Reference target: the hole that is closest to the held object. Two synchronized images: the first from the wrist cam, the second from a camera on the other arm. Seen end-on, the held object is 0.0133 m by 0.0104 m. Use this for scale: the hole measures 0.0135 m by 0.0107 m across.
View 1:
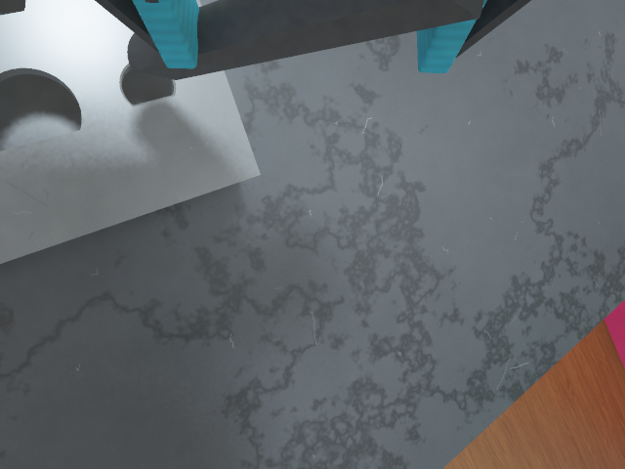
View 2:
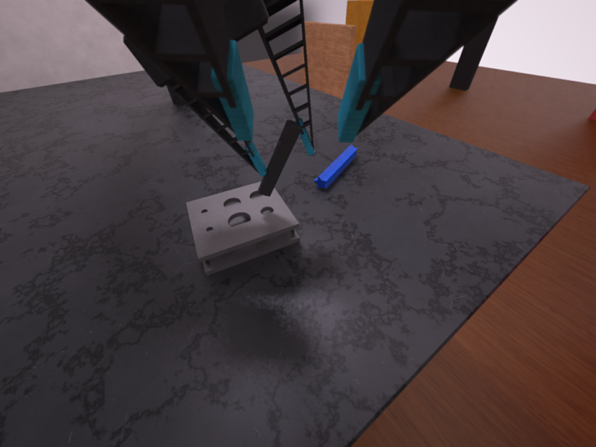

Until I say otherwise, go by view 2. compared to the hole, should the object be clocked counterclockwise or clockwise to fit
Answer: counterclockwise

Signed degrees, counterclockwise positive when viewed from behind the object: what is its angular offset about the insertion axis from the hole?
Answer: -19

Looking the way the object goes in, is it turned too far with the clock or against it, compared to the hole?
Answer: With it

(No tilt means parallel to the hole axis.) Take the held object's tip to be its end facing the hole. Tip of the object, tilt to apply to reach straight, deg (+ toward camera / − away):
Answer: 8°

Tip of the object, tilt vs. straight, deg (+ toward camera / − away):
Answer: -8°

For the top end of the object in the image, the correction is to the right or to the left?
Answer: left

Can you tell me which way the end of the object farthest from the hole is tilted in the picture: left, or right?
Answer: Right
